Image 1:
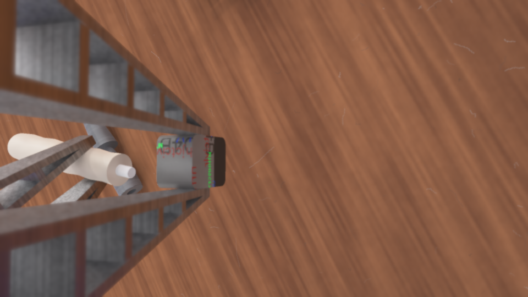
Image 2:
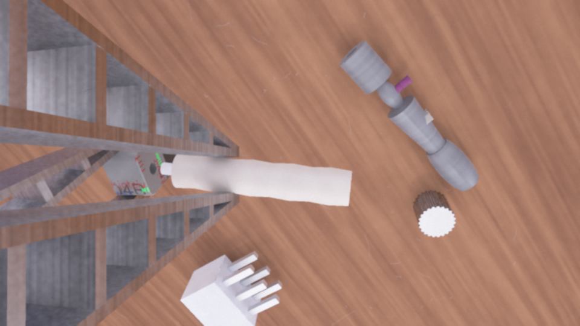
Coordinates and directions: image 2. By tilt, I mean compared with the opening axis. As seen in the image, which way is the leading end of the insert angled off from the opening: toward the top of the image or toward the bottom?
top
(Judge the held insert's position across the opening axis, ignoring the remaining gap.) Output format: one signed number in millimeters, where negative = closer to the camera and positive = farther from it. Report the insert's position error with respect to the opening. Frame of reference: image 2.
-9.6
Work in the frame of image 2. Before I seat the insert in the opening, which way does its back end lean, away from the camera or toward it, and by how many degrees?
Away from the camera, by 8 degrees.
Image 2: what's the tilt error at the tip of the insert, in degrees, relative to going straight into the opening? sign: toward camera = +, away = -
+8°
